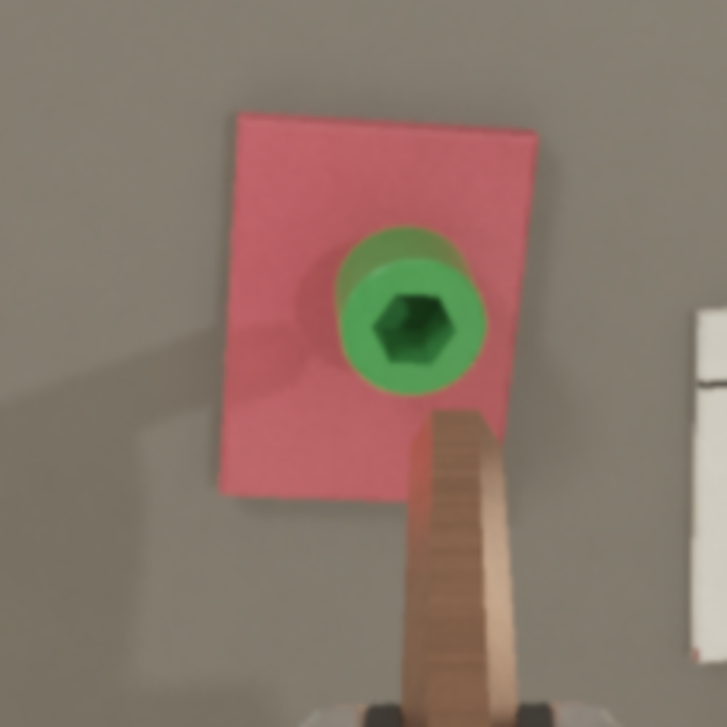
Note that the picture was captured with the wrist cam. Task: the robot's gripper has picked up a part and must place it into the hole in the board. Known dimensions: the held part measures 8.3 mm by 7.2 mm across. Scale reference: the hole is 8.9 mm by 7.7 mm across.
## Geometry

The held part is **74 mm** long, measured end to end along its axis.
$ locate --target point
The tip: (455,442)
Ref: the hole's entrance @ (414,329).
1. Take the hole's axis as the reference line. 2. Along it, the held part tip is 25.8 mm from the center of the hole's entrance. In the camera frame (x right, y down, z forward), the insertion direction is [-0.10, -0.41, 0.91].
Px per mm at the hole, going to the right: 9.7
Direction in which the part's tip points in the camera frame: [0.02, -0.44, 0.90]
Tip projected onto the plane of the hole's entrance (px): (426,338)
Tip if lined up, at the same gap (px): (441,432)

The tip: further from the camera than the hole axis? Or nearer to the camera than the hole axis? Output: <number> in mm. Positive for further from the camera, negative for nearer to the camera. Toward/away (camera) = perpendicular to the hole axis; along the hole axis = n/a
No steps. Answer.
+1

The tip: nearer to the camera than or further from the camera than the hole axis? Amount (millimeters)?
Further, 1 mm

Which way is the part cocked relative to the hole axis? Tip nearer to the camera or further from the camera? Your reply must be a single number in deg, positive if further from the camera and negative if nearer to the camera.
0

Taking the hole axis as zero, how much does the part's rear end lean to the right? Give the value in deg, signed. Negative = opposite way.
-7

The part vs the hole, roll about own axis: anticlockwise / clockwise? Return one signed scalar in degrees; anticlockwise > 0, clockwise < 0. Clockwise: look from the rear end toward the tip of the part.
+6

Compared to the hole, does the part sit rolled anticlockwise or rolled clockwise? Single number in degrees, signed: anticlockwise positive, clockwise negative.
+6
